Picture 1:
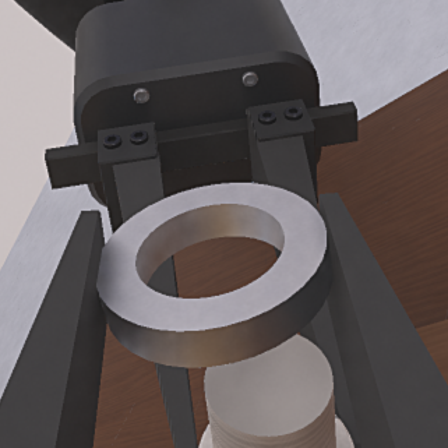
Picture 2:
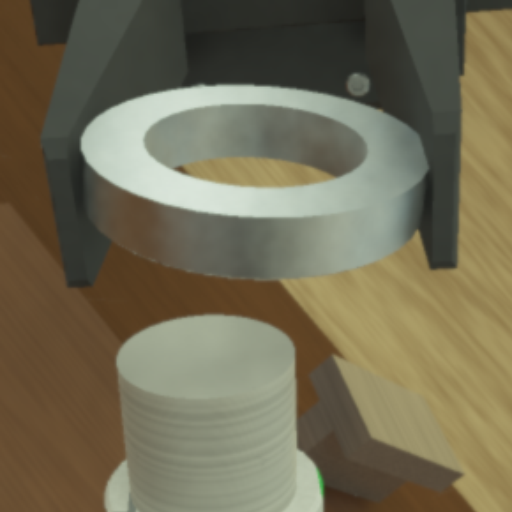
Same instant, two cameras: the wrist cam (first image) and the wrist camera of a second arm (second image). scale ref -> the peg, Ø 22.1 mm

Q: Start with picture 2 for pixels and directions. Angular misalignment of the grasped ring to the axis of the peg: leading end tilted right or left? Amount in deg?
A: Left, 5°
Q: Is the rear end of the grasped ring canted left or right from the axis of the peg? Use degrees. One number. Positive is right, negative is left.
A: 5
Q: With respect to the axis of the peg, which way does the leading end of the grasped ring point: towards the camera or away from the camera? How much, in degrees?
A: Away, 6°
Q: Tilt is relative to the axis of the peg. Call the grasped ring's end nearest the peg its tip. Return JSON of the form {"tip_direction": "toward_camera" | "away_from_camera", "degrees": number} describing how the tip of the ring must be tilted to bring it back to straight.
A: {"tip_direction": "toward_camera", "degrees": 6}
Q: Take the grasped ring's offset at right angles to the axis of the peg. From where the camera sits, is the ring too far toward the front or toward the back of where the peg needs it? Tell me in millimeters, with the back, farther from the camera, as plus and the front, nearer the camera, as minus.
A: -2.7 mm
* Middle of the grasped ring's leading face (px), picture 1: (217, 281)
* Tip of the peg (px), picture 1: (267, 378)
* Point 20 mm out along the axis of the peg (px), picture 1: (258, 290)
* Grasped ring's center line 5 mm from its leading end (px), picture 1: (211, 256)
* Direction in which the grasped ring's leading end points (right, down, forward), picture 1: [0.20, 0.92, 0.33]
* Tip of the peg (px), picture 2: (205, 353)
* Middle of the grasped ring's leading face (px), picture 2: (252, 198)
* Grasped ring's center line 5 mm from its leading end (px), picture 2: (254, 157)
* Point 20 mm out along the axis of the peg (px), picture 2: (196, 200)
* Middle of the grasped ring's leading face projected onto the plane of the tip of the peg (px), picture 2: (257, 361)
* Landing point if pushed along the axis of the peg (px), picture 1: (229, 372)
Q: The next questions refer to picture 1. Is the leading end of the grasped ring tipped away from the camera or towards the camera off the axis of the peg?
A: Towards
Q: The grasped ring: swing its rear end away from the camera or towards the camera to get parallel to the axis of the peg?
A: Towards
